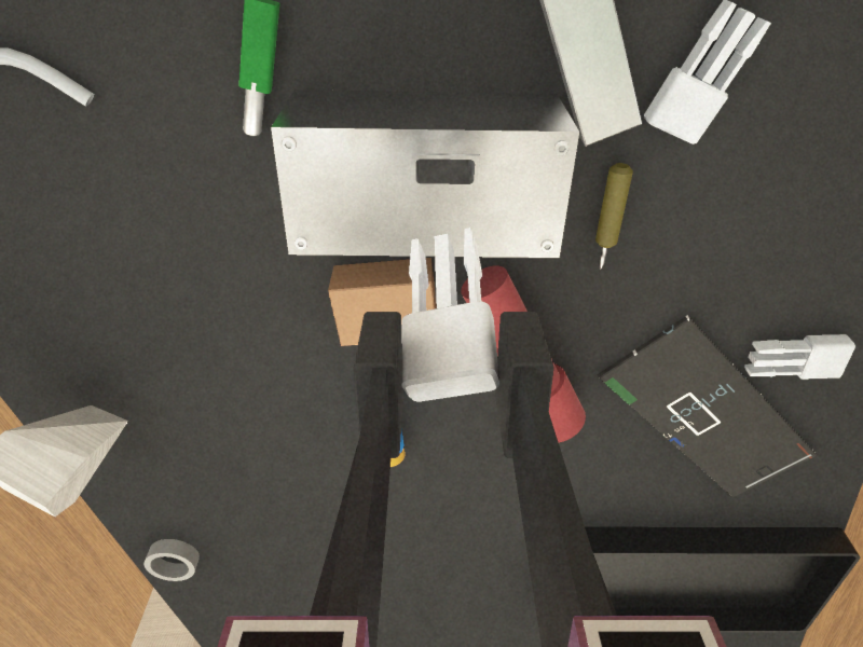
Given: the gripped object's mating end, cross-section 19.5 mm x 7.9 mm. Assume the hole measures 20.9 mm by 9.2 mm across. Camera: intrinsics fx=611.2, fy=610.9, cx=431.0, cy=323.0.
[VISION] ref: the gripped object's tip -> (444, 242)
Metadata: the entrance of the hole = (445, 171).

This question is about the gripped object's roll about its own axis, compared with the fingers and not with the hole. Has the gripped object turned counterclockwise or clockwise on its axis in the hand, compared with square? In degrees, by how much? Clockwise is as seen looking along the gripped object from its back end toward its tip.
16° counterclockwise
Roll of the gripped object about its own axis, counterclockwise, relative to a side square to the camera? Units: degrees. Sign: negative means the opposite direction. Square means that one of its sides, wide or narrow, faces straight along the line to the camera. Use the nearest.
13
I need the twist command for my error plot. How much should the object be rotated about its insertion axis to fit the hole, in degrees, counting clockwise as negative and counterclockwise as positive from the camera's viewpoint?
-17°
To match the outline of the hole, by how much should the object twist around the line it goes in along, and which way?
Clockwise, 17°.
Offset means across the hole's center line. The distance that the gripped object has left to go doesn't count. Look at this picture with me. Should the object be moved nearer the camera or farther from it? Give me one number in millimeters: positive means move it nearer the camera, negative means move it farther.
+1.3 mm
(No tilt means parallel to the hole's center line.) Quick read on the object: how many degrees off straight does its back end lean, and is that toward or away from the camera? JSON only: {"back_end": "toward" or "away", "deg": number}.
{"back_end": "away", "deg": 19}
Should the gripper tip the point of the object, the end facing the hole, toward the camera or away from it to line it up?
Away from it
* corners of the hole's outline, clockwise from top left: (415, 158), (475, 159), (473, 184), (415, 183)
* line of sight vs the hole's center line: 22°
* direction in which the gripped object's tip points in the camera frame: [-0.02, -0.82, 0.57]
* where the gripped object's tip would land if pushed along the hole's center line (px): (441, 175)
